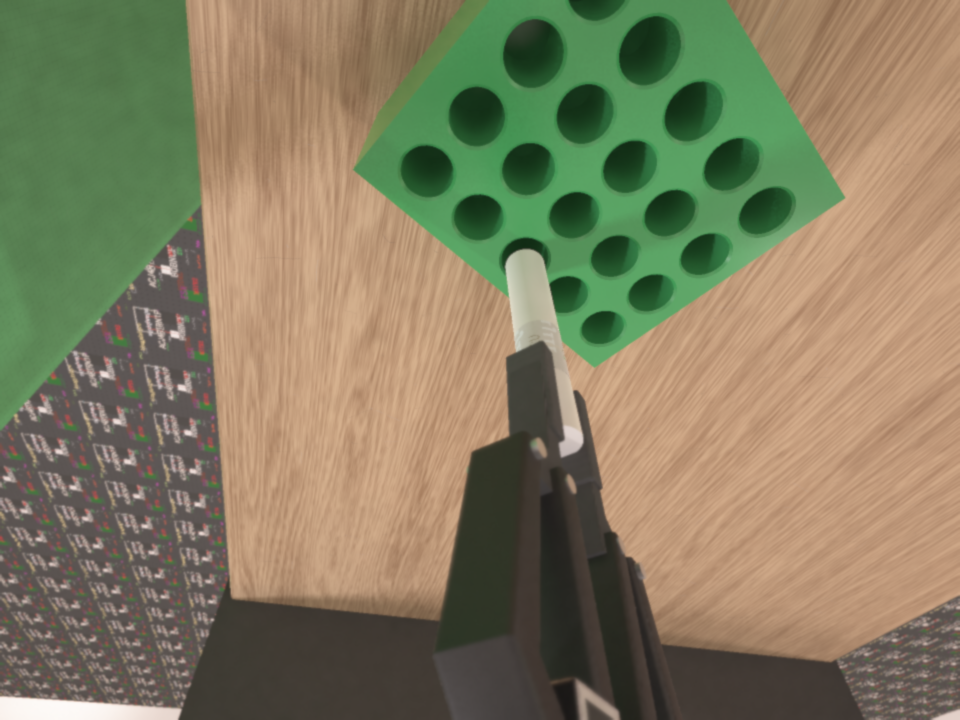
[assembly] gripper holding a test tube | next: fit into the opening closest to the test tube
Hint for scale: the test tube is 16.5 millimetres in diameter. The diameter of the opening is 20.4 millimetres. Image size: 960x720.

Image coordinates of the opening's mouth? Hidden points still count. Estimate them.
(524, 260)

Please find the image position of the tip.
(524, 264)

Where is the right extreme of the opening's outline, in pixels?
(548, 256)

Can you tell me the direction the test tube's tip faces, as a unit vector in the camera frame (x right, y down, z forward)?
[-0.04, -0.69, 0.73]

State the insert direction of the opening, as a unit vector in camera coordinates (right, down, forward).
[-0.01, -0.66, 0.75]

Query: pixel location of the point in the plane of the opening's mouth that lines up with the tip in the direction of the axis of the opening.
(524, 264)

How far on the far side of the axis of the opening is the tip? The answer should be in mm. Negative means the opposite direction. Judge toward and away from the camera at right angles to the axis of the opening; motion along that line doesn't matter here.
+2

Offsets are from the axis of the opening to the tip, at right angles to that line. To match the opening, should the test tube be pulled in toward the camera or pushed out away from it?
Pulled in

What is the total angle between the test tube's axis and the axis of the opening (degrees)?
3°
